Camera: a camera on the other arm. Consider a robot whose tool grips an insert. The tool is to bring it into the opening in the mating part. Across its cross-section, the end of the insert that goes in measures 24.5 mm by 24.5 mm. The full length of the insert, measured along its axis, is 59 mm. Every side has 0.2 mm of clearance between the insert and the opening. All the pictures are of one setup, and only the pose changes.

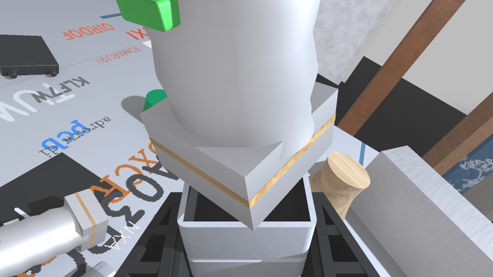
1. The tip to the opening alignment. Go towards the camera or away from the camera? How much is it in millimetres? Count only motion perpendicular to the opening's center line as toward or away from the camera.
2.1 mm away
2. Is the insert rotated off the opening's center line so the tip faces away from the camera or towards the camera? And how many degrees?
1° away
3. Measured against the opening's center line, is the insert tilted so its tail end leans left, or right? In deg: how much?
6° left
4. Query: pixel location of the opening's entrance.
(246, 173)
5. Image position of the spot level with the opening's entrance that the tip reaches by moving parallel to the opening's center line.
(246, 180)
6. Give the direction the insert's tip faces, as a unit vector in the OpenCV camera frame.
[0.11, 0.73, 0.68]

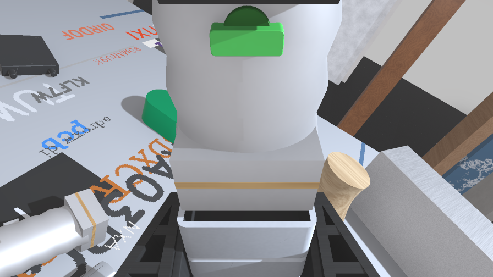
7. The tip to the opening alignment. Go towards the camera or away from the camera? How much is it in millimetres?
0.0 mm
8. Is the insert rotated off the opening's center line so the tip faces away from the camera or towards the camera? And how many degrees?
0°
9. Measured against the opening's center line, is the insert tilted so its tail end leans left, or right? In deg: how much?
0°
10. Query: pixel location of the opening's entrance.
(246, 173)
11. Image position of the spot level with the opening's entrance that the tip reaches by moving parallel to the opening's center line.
(246, 173)
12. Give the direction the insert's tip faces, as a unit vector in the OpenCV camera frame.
[0.00, 0.74, 0.67]

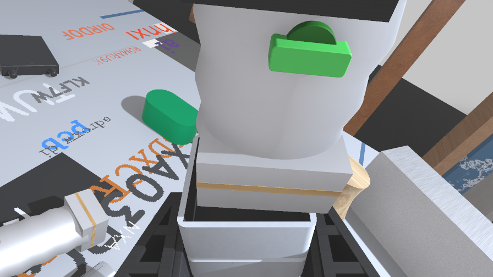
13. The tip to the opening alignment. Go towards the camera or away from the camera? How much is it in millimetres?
0.1 mm towards
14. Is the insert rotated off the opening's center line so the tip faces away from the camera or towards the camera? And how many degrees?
6° away
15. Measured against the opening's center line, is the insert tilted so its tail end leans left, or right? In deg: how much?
6° right
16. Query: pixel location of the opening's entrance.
(246, 173)
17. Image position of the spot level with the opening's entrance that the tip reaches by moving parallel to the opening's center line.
(260, 173)
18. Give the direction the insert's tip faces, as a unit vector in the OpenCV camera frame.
[-0.11, 0.65, 0.75]

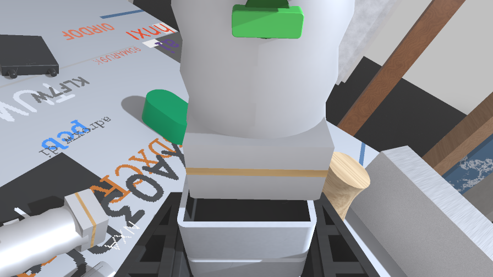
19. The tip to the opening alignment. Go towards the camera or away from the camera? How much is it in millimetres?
1.9 mm towards
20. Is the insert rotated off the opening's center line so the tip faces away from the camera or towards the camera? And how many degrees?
1° towards
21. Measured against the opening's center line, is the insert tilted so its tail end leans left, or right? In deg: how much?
1° right
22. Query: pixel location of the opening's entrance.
(246, 173)
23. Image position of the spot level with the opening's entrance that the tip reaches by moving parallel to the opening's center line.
(253, 167)
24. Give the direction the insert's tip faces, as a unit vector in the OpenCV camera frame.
[-0.03, 0.76, 0.65]

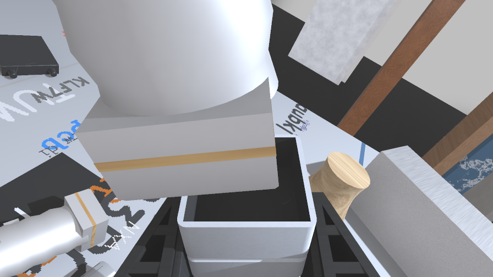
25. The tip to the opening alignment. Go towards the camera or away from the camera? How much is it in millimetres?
4.4 mm away
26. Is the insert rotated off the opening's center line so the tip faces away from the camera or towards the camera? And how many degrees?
2° towards
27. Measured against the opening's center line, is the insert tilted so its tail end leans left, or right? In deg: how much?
7° left
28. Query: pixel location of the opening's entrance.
(246, 173)
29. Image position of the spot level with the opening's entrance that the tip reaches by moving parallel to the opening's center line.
(212, 191)
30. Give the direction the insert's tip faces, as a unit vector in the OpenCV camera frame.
[0.13, 0.75, 0.65]

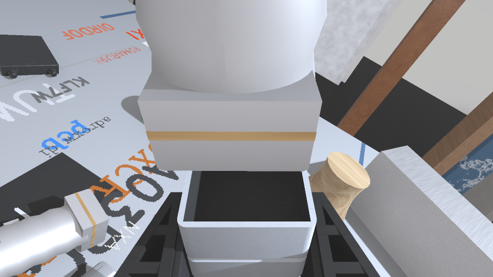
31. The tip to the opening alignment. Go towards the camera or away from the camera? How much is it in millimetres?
0.1 mm towards
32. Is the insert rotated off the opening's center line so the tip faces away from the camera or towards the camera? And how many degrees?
0°
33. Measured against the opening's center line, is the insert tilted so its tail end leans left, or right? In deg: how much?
0°
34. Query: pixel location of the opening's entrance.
(246, 173)
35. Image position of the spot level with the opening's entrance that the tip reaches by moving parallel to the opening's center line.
(237, 173)
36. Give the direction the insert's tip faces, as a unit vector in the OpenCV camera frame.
[0.00, 0.74, 0.67]

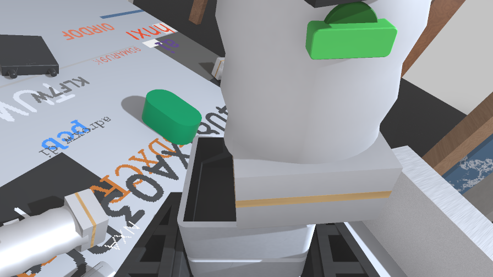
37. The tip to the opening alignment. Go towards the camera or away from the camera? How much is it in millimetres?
3.2 mm away
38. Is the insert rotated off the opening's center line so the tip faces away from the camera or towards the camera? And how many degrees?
0°
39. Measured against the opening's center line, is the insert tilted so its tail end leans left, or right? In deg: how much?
0°
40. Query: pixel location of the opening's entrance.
(246, 173)
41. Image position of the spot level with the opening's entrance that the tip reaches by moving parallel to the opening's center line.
(291, 188)
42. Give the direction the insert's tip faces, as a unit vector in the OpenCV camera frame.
[0.00, 0.74, 0.67]

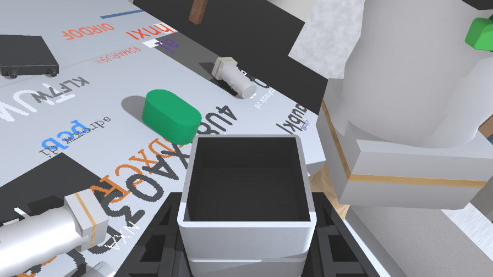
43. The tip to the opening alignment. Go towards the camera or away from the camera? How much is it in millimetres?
10.0 mm towards
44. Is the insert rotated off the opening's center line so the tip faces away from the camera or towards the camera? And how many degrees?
3° towards
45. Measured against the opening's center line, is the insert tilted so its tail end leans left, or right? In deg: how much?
4° right
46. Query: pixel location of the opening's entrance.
(246, 173)
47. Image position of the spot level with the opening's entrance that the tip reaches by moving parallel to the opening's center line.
(375, 170)
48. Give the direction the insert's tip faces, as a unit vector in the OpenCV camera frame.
[-0.08, 0.76, 0.64]
